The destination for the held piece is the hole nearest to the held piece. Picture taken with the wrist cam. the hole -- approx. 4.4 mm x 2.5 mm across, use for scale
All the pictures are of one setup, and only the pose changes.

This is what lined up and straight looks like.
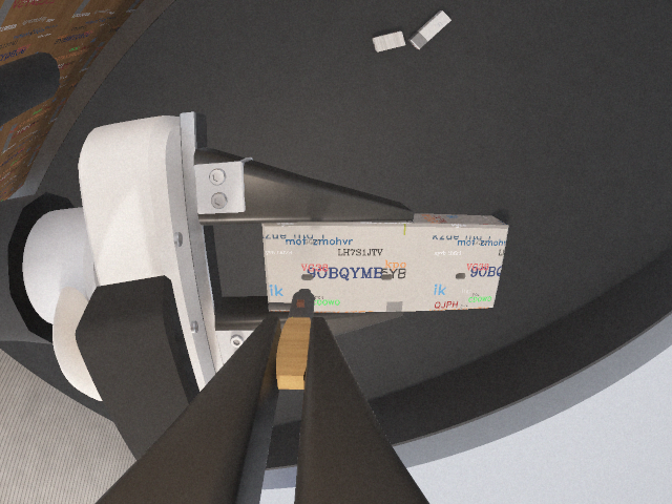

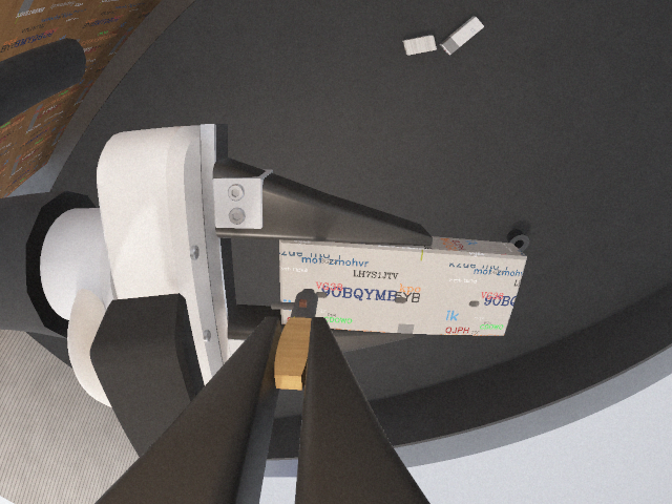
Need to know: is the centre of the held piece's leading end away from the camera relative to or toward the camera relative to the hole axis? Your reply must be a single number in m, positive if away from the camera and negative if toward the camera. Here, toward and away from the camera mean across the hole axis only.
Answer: -0.0057

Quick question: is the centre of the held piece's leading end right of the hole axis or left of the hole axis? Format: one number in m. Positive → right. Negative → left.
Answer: -0.0046
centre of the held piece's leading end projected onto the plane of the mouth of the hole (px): (312,278)

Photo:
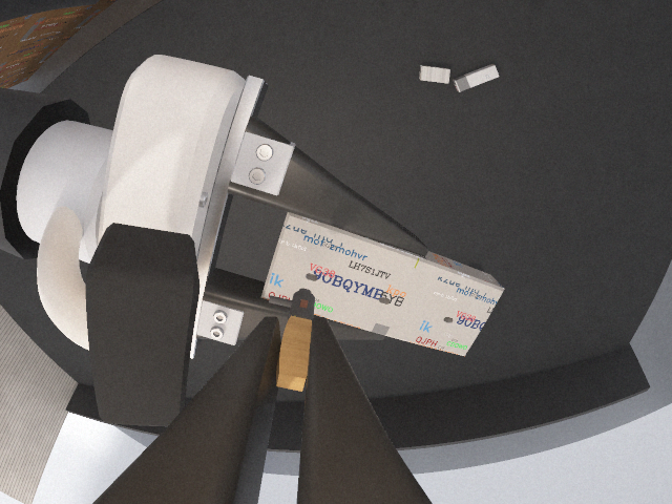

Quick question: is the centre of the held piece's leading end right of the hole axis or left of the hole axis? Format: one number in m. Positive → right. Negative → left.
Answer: -0.0015
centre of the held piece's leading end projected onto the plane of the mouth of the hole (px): (307,277)

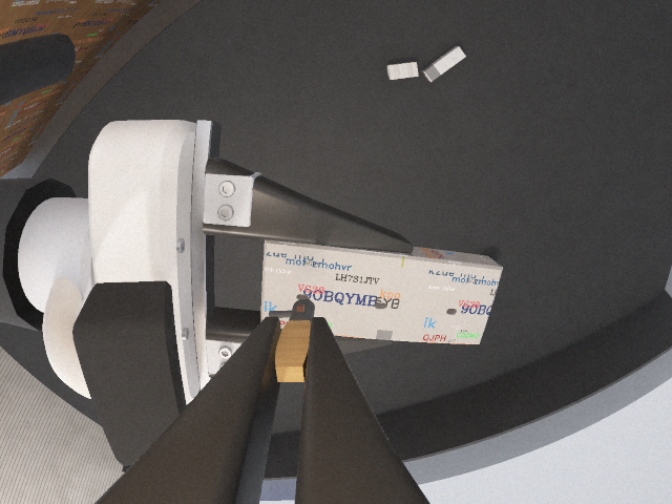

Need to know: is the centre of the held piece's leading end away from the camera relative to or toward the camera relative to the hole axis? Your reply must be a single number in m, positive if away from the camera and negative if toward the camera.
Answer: -0.0035

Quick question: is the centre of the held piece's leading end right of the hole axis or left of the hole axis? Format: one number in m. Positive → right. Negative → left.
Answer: 0.0012
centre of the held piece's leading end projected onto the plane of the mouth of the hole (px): (307,290)

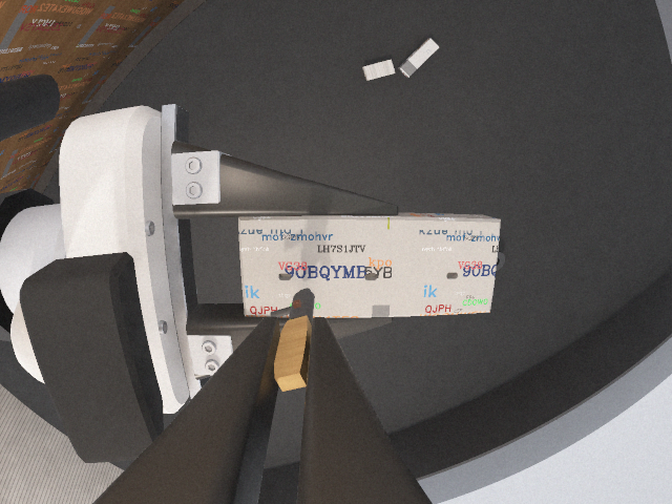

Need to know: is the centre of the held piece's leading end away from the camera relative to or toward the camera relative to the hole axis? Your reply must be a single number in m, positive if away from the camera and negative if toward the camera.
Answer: 0.0018

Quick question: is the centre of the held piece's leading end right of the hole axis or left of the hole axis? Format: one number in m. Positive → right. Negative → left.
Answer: 0.0081
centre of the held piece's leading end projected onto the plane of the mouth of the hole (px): (305,289)

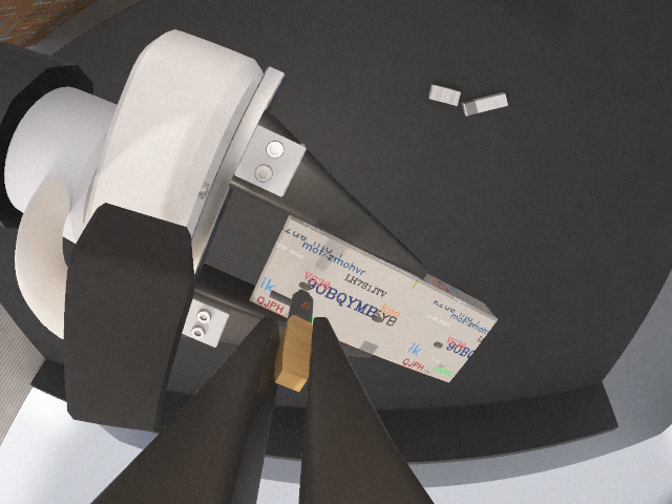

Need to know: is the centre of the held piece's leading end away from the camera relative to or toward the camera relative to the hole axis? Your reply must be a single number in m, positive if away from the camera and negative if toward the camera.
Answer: 0.0001

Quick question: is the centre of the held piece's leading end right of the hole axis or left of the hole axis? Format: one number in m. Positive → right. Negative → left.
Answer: 0.0000
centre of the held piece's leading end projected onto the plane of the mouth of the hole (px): (304,286)

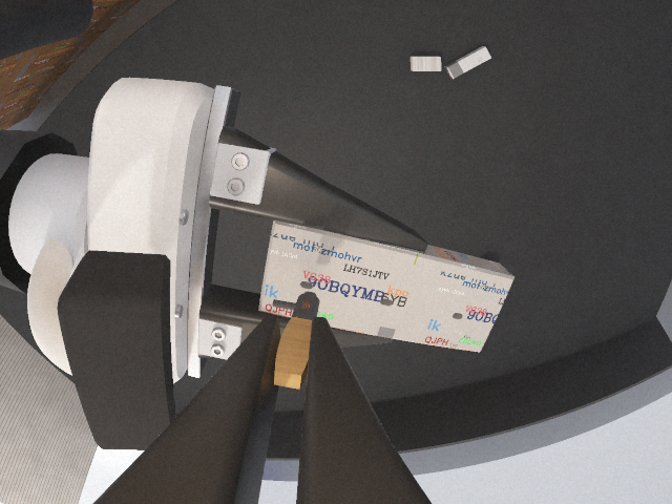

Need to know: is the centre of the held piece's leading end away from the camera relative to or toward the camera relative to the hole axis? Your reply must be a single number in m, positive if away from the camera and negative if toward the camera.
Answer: 0.0003

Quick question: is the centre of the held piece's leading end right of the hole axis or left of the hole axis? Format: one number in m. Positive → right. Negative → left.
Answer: 0.0019
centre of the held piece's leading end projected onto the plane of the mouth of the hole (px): (311,286)

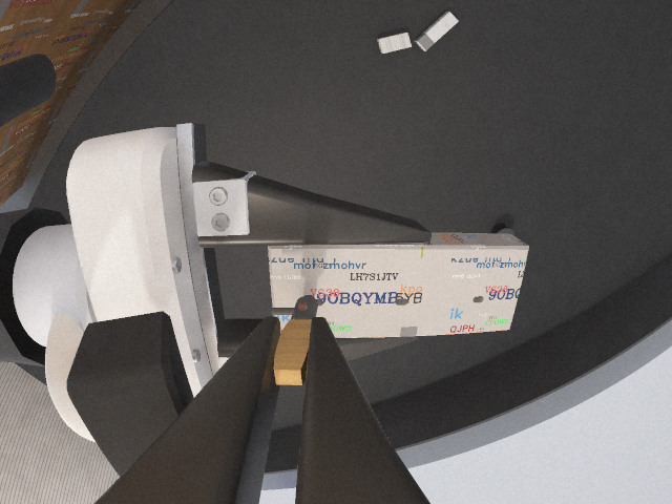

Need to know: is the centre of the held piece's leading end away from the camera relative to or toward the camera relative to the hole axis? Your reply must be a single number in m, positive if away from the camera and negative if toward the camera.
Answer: -0.0018

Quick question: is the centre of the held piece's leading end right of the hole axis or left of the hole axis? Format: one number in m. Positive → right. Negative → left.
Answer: -0.0029
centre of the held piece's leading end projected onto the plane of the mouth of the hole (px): (308,297)
